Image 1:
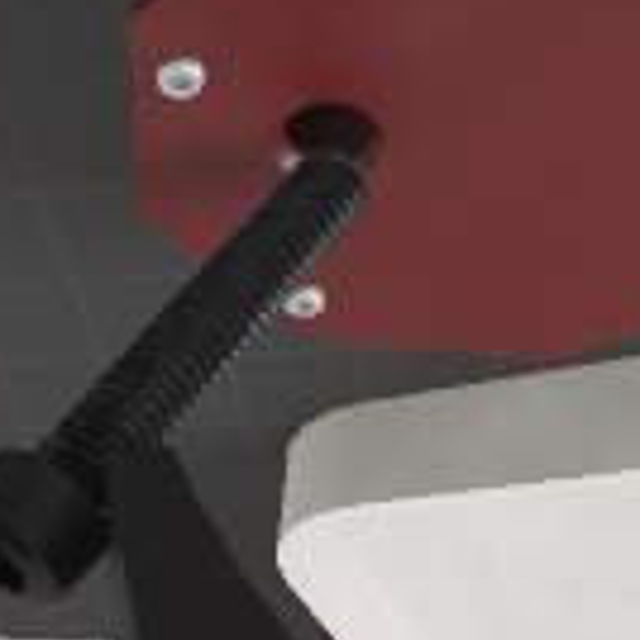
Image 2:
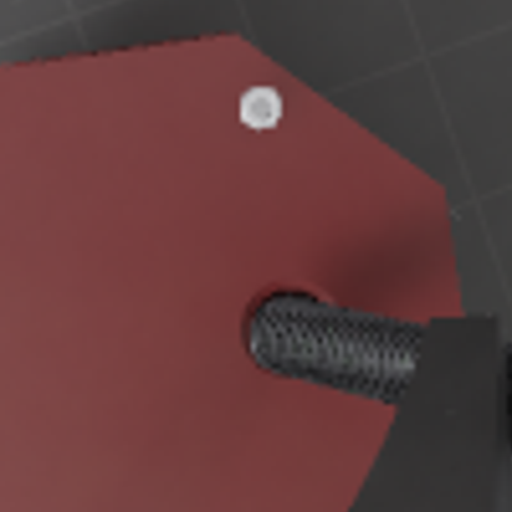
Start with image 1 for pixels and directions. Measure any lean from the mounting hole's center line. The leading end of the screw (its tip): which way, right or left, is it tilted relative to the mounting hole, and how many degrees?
Right, 27°
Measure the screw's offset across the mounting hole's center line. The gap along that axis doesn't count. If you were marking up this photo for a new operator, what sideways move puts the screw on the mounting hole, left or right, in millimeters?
Left, 1.6 mm
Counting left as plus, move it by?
1.6 mm
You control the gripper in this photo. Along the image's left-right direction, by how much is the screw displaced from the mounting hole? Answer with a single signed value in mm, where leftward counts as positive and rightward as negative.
-1.6 mm
